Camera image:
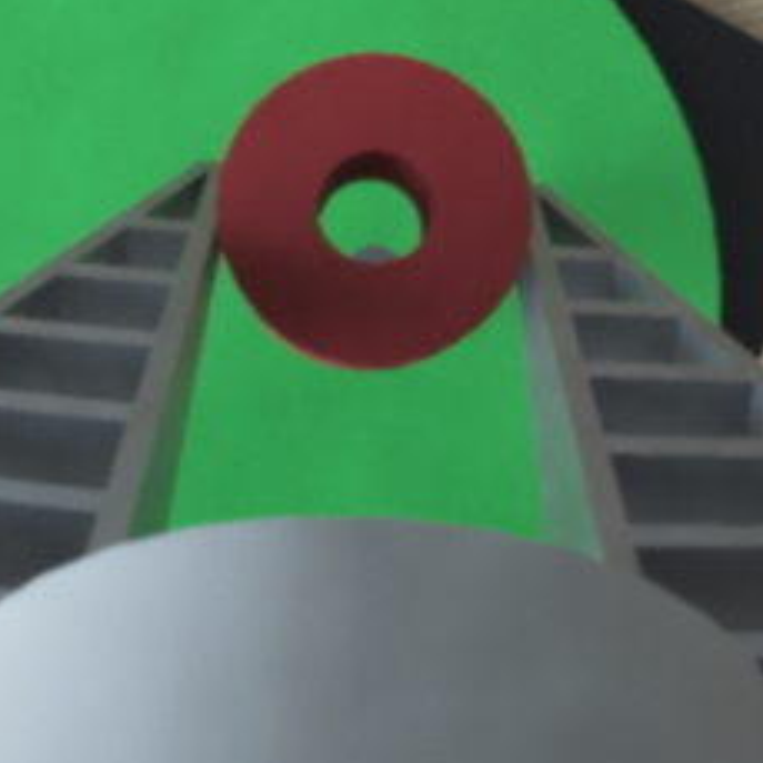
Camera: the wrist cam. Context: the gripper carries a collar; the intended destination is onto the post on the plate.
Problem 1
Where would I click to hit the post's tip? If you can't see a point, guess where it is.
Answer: (374,273)

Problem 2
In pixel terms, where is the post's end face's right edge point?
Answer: (403,273)

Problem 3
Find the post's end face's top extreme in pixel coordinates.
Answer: (374,244)

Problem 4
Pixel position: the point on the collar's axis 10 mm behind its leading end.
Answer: (372,218)

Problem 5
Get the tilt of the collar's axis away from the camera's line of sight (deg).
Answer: 8

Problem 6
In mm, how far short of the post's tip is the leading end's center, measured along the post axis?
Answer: Unclear from nearly end-on: probably 0 to 16 mm. A side view would settle it.

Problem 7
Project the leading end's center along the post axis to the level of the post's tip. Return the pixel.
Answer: (368,238)

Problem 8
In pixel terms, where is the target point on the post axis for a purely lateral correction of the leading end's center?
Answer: (376,266)

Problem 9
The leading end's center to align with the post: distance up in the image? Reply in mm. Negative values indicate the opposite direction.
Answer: -4.4

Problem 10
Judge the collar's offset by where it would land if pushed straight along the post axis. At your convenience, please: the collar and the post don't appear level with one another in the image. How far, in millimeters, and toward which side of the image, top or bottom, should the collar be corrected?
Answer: Toward the bottom, 4.4 mm
